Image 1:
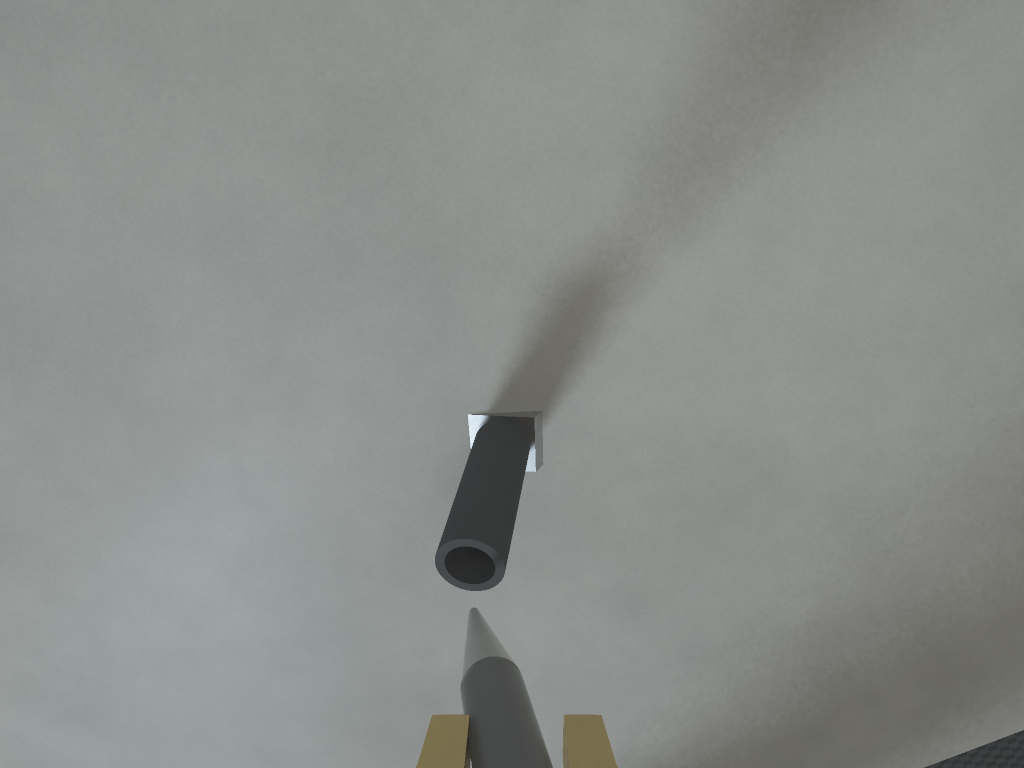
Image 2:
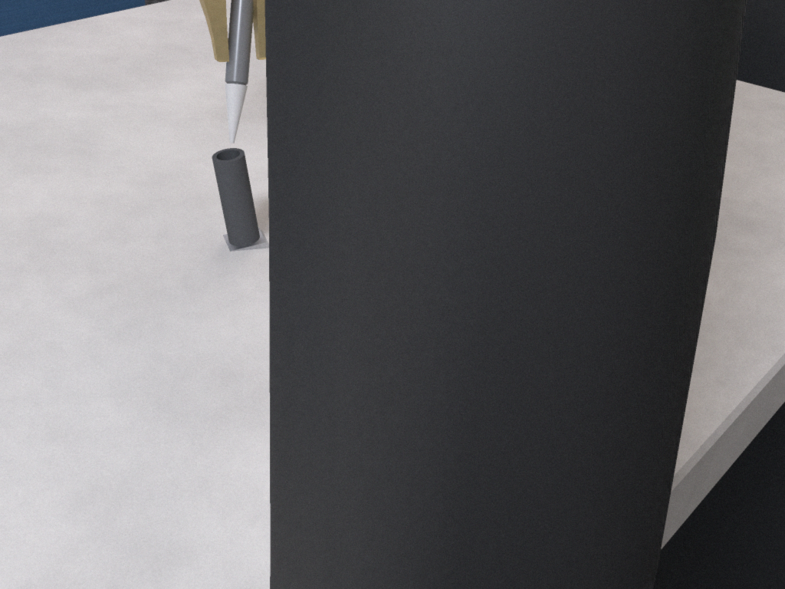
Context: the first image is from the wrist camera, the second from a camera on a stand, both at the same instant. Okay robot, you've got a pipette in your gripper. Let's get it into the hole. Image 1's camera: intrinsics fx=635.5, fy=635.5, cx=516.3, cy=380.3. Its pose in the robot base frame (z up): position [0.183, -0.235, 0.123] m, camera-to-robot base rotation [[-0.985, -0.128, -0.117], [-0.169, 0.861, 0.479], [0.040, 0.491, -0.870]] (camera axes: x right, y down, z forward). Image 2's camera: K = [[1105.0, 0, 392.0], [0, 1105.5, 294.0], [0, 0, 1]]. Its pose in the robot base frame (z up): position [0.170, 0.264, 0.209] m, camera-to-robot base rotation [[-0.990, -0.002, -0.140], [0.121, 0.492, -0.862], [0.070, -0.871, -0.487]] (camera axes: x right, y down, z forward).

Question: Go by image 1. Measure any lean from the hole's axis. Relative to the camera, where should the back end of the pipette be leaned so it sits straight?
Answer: Away from the camera

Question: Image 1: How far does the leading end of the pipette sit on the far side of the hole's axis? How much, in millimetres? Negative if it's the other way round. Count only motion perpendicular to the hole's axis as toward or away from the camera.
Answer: +4

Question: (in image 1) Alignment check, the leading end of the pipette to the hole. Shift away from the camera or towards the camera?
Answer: Towards

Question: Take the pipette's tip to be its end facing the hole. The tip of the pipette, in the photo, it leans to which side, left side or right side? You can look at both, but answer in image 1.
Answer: left

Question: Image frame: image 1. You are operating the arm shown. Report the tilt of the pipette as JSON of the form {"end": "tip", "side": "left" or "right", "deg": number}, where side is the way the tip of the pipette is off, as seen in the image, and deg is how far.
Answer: {"end": "tip", "side": "left", "deg": 12.2}

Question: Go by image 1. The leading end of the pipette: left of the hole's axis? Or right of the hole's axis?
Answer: Right

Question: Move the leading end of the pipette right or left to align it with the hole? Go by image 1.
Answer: Left

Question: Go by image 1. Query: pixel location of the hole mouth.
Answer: (469, 565)

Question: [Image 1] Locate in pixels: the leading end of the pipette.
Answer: (473, 612)

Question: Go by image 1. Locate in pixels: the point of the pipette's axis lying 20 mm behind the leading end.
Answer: (489, 676)

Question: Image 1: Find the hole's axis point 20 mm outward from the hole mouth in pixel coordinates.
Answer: (443, 661)

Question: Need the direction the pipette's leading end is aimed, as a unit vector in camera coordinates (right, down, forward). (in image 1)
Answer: [-0.18, -0.10, 0.98]

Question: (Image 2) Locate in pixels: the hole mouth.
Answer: (228, 155)

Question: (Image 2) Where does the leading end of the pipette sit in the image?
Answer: (231, 143)

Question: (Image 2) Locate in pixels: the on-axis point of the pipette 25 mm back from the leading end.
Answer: (236, 78)

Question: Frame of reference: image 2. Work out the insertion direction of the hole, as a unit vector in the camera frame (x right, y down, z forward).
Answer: [0.10, 0.84, 0.53]

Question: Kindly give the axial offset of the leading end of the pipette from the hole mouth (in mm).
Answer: 7

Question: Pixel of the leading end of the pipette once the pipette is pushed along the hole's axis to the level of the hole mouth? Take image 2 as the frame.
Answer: (234, 158)

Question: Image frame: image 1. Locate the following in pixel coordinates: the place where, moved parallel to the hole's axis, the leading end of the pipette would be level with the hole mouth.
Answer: (480, 583)

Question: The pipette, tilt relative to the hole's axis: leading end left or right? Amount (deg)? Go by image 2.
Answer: 15.2° left

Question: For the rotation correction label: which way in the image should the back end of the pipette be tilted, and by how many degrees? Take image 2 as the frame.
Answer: Left, 15.2°
